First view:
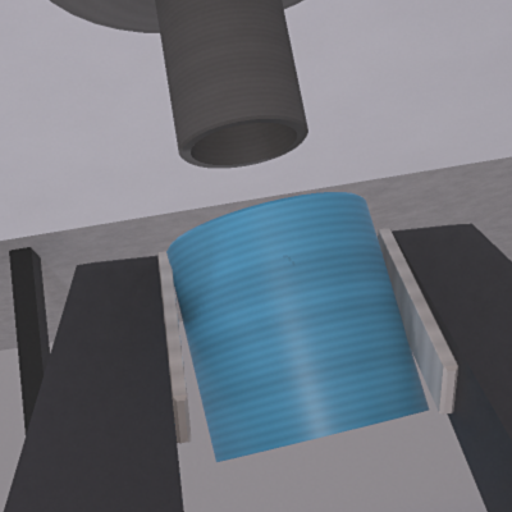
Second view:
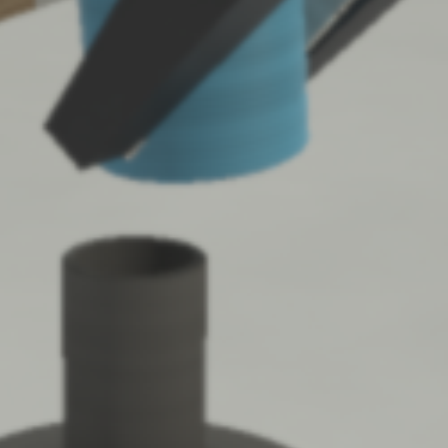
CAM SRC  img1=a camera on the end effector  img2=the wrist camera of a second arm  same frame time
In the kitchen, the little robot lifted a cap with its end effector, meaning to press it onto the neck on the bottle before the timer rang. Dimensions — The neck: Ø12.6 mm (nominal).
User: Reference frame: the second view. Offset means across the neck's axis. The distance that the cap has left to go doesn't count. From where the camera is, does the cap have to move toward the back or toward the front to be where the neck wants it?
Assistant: back

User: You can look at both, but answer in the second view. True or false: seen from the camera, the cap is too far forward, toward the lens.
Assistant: True

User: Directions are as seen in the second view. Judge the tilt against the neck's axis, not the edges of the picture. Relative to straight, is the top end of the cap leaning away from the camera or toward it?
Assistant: It leans 3.0 degrees toward the camera.

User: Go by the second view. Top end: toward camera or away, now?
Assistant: toward
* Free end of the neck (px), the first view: [243, 145]
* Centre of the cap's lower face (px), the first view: [265, 226]
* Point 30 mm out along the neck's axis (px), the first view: [301, 467]
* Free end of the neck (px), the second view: [134, 256]
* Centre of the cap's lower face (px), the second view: [199, 149]
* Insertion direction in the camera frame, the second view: [0.04, 0.93, 0.36]
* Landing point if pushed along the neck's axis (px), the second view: [197, 267]
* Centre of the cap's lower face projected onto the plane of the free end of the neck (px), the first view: [245, 120]

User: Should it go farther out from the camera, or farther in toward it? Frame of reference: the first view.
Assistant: Farther out from the camera, 6.1 mm.

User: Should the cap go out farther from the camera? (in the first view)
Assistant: Yes
